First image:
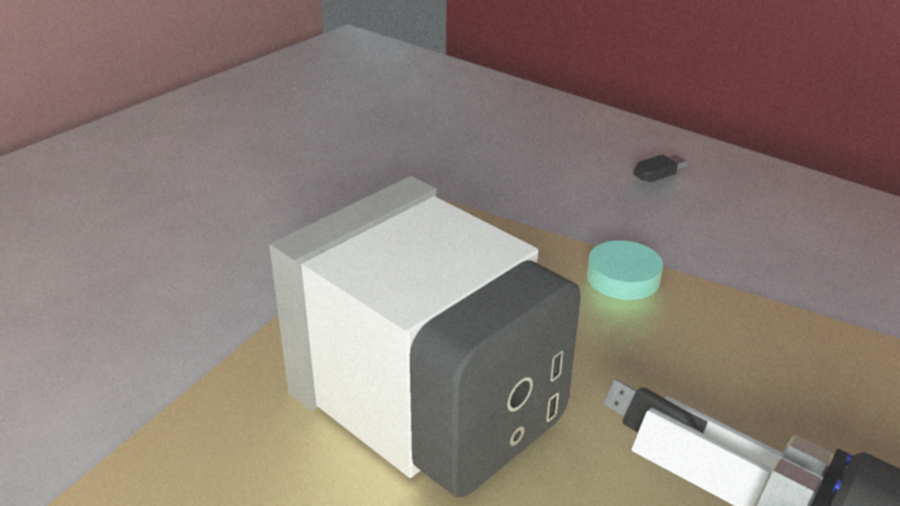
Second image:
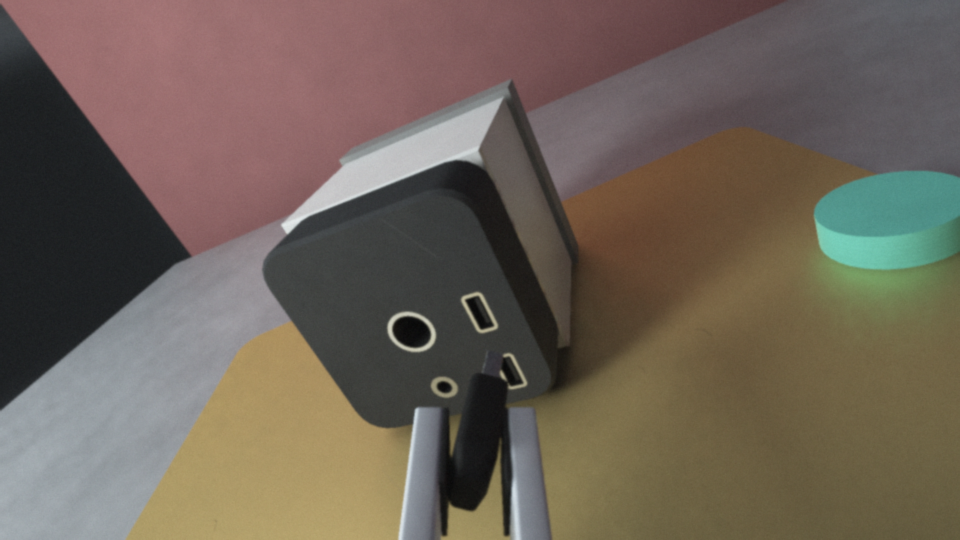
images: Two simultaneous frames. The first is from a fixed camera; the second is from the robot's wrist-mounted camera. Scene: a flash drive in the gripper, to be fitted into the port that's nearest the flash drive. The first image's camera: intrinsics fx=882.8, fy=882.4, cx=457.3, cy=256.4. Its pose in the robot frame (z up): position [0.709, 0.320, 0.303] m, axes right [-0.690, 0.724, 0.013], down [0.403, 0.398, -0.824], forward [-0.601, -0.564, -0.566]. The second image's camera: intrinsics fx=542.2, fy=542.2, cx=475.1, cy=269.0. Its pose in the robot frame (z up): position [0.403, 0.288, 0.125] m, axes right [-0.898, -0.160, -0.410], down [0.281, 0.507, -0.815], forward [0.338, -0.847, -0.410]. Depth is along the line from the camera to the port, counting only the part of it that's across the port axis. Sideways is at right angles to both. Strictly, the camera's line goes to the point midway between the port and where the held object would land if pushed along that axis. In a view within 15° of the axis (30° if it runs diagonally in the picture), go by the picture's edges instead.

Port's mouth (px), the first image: (556, 366)
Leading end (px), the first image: (610, 391)
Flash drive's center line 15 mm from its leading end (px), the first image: (639, 408)
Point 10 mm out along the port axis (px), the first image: (574, 377)
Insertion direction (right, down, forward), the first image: [-0.72, -0.40, 0.56]
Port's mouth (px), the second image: (479, 313)
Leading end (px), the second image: (491, 368)
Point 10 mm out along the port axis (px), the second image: (474, 332)
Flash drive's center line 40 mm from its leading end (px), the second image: (466, 492)
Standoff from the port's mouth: 24.7 mm
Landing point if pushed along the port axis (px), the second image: (502, 315)
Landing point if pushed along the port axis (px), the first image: (565, 364)

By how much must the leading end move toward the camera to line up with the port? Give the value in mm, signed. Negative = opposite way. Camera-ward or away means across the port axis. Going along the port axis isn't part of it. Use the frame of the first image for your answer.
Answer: 6.7

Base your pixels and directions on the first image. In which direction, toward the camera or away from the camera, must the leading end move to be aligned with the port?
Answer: Toward

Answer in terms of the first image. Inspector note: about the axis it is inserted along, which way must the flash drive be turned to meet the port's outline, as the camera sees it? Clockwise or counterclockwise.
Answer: counterclockwise

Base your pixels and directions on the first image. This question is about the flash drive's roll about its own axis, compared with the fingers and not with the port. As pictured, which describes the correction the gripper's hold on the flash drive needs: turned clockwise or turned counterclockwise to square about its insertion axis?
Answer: It needs to be turned counterclockwise.

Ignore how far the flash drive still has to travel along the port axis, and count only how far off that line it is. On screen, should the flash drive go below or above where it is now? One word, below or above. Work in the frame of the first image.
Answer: below

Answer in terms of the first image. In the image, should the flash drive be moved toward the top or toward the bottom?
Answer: Bottom
